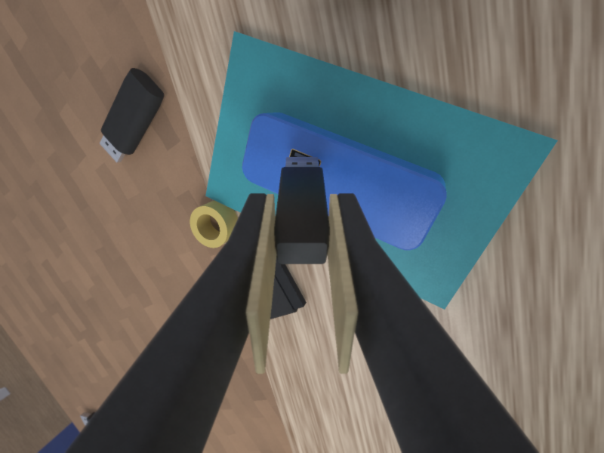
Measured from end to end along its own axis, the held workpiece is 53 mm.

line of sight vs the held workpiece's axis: 24°
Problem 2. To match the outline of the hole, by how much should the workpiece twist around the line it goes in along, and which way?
Clockwise, 15°.
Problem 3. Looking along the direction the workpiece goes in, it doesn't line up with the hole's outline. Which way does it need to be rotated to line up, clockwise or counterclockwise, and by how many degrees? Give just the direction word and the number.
clockwise 15
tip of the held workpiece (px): (302, 162)
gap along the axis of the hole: 2.7 mm
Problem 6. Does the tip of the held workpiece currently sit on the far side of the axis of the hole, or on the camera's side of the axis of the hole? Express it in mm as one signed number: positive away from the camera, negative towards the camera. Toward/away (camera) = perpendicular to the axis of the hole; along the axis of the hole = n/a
0.1
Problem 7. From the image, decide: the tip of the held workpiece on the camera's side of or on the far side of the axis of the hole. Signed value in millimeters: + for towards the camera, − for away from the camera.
-0.1
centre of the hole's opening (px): (304, 160)
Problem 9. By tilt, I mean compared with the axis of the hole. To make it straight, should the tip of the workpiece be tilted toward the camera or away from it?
The tip should be tilted 13° toward the camera.
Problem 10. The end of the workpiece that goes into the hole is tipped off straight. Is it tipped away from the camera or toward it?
away
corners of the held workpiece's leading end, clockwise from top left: (285, 156), (318, 156), (317, 167), (286, 167)
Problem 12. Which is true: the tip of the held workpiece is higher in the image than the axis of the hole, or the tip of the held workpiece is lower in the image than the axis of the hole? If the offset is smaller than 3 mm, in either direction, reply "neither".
neither
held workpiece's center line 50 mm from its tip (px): (302, 246)
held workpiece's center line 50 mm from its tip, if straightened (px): (227, 195)
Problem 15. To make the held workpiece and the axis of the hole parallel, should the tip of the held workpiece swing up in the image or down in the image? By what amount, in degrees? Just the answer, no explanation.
down, 22°
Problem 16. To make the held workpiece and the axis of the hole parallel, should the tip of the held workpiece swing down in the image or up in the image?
down
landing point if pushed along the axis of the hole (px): (304, 161)
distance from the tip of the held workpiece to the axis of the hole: 0.1 mm
